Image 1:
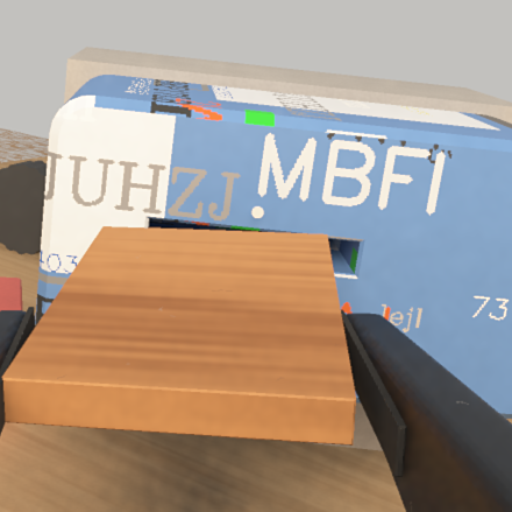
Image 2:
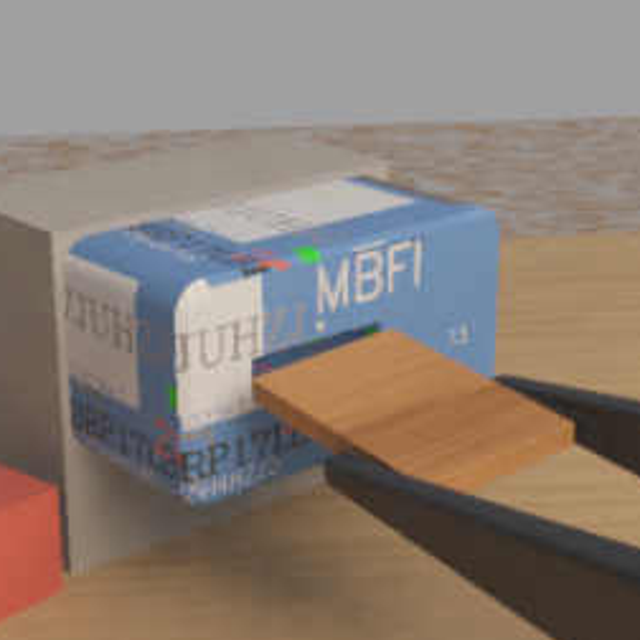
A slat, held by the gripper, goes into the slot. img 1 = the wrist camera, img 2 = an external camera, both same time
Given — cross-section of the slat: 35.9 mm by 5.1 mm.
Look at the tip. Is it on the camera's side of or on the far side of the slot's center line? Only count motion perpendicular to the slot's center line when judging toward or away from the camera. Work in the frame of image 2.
Camera's side
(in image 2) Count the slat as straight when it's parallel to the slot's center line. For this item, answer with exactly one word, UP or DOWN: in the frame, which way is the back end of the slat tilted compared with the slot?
DOWN
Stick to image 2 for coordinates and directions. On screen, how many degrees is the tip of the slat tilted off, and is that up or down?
5°, up
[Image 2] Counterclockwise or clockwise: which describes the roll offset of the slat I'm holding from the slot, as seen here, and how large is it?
Counterclockwise, 6°.
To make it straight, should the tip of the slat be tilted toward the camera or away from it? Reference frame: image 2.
The tip should be tilted 4° toward the camera.
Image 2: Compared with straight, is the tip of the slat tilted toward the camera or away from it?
The tip is tilted 4° away from the camera.
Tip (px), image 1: (213, 245)
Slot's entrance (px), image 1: (252, 247)
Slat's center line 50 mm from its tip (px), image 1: (180, 381)
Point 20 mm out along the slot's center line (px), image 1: (263, 283)
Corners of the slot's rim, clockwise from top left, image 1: (148, 219), (360, 242), (355, 275), (145, 252)
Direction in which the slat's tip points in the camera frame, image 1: [0.14, -0.28, 0.95]
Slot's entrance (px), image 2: (319, 353)
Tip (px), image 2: (323, 363)
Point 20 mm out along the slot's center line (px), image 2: (382, 378)
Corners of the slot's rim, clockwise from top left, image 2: (253, 360), (381, 322), (381, 347), (253, 386)
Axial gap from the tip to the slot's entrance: 10.1 mm
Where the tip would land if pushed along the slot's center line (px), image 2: (292, 351)
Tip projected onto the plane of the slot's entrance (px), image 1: (210, 229)
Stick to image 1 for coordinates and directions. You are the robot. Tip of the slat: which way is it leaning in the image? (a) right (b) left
a
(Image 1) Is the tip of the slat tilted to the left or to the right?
The tip is tilted to the right.
